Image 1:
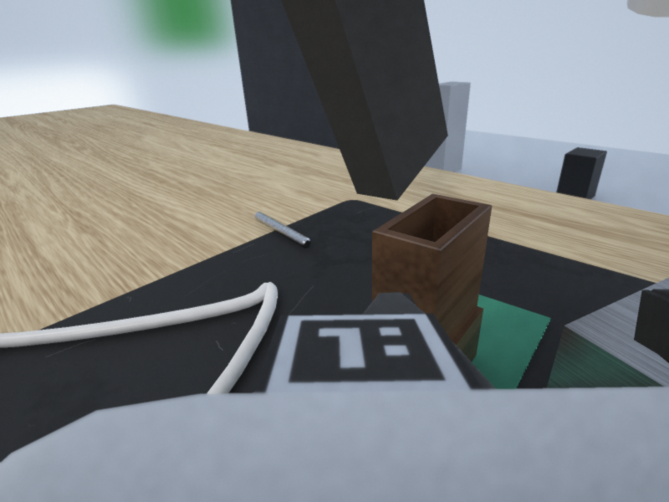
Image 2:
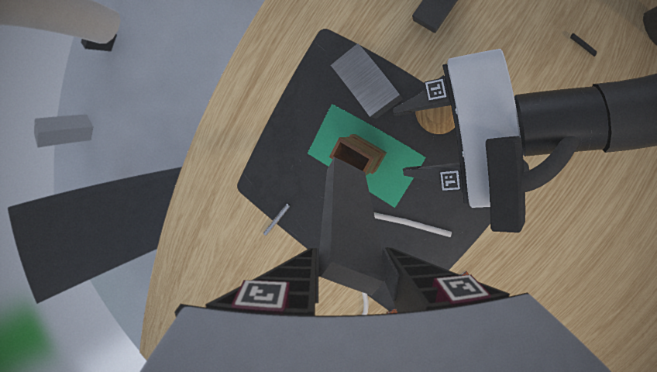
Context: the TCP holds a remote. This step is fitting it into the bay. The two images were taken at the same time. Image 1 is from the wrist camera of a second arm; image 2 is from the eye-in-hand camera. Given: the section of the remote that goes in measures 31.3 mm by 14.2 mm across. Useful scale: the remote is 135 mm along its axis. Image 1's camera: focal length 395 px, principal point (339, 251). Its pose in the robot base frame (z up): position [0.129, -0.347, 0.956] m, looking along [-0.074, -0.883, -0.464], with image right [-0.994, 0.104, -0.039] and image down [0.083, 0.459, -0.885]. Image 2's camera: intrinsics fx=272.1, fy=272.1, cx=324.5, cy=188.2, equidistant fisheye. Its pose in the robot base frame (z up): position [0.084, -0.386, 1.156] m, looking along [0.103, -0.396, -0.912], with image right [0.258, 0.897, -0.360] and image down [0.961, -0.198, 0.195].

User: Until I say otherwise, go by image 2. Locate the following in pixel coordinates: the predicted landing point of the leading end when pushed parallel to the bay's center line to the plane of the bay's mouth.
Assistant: (350, 168)
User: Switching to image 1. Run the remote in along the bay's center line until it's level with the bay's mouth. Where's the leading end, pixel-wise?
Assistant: (402, 215)
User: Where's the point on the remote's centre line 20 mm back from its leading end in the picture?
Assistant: (387, 107)
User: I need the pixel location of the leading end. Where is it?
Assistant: (404, 167)
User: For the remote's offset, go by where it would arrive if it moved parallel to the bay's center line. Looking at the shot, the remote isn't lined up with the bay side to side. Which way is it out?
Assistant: Left
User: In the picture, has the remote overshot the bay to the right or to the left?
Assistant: It has overshot to the left.
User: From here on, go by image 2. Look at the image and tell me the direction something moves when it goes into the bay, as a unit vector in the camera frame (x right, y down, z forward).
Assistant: [0.36, -0.19, 0.91]
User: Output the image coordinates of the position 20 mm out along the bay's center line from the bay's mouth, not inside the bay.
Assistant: (344, 159)
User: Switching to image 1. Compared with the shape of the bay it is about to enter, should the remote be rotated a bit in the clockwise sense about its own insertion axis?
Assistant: No
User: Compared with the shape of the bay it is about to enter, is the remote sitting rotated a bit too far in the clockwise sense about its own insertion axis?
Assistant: Yes
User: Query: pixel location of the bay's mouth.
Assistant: (435, 216)
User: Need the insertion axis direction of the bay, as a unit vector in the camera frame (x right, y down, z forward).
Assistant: [0.04, 0.88, 0.46]
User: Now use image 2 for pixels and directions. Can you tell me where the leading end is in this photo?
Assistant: (345, 170)
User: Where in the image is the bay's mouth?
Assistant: (350, 157)
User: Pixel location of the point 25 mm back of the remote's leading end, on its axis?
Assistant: (346, 182)
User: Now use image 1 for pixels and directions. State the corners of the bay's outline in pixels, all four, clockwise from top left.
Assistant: (387, 229), (436, 197), (479, 205), (435, 242)
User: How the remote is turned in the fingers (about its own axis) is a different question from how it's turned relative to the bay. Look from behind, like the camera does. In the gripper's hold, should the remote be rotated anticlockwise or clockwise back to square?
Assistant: It should be rotated anticlockwise by 26 degrees.
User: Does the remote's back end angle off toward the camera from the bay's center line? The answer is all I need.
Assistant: yes
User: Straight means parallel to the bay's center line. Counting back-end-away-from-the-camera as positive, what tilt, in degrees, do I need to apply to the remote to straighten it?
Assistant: 19 degrees
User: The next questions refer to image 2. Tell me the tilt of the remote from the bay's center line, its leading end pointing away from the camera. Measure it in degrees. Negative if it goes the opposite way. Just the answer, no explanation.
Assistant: 11
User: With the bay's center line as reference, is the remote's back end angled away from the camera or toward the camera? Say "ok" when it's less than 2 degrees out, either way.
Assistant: toward
